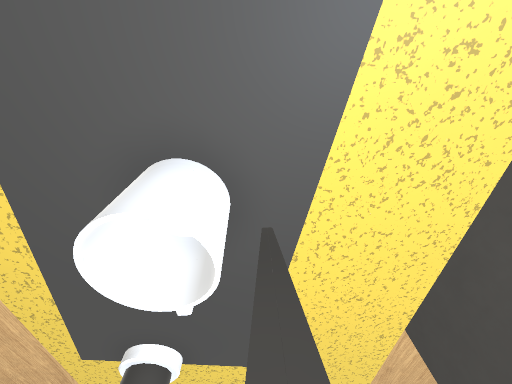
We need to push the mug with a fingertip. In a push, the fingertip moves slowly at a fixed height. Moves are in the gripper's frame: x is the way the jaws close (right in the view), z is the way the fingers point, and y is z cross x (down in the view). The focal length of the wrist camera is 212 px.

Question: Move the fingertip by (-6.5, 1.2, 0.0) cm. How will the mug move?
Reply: It slides along with almost no turn.

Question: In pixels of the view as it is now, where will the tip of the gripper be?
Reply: (178, 245)

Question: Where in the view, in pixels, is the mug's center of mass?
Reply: (175, 228)
